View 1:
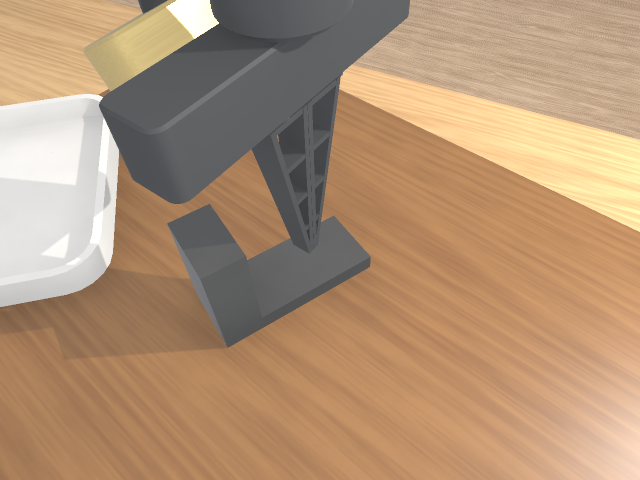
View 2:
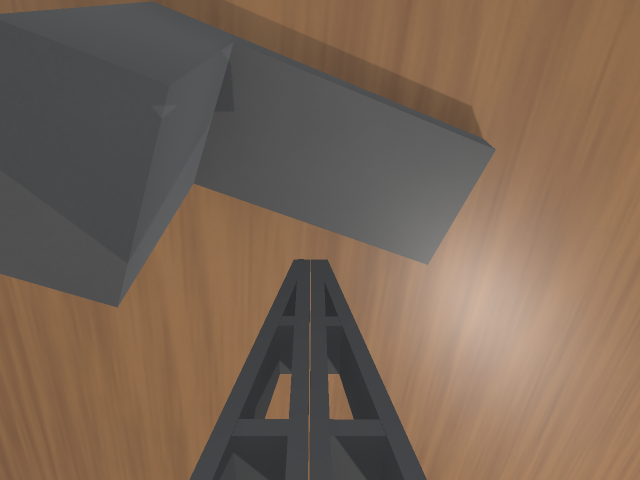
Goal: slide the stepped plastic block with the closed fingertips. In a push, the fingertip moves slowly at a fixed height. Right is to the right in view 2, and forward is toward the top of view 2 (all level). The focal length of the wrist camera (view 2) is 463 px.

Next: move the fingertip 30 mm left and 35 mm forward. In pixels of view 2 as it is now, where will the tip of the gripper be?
(154, 131)

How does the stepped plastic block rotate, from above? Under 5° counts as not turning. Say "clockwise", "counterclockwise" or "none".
none

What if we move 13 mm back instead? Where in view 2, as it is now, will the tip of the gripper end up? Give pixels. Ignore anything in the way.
(311, 323)

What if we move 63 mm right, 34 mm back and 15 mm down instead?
(524, 346)

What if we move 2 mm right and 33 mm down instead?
(318, 218)

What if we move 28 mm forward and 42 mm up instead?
(306, 277)
